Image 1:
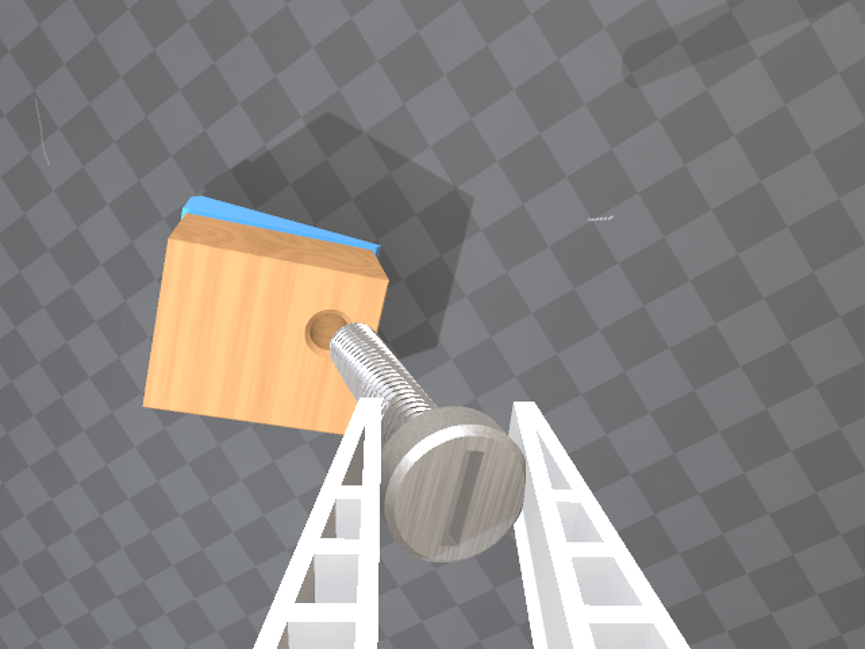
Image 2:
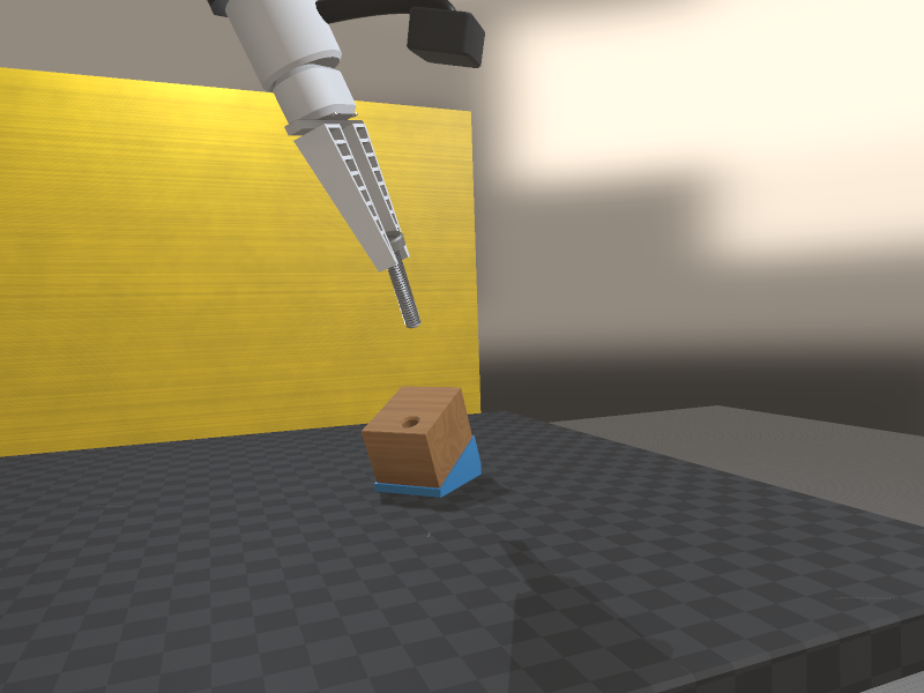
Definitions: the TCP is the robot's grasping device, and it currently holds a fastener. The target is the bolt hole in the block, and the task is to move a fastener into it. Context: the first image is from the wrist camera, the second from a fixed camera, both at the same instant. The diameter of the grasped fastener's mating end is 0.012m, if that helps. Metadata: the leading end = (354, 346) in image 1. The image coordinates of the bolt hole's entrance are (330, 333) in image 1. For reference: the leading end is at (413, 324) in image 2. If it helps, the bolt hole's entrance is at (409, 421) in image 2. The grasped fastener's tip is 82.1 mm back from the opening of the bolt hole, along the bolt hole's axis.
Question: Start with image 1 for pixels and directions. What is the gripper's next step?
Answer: Swing the fastener's rear end 7 deg left, pivoting on its leading end. Move the fastener 5.5 mm left and 22.9 mm away from the camera. Then slide it straight in.
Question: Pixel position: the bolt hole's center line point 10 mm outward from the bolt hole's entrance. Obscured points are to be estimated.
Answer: (332, 343)
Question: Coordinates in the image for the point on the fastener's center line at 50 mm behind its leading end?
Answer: (420, 440)
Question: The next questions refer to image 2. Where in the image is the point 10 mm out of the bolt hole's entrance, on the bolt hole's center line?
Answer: (406, 411)
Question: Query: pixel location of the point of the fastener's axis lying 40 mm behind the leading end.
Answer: (398, 276)
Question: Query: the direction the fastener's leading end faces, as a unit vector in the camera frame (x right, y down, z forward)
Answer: [0.23, 0.83, 0.51]
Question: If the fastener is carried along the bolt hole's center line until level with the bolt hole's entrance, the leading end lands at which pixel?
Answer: (437, 419)
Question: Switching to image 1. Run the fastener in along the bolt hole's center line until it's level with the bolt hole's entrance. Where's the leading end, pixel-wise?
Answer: (330, 265)
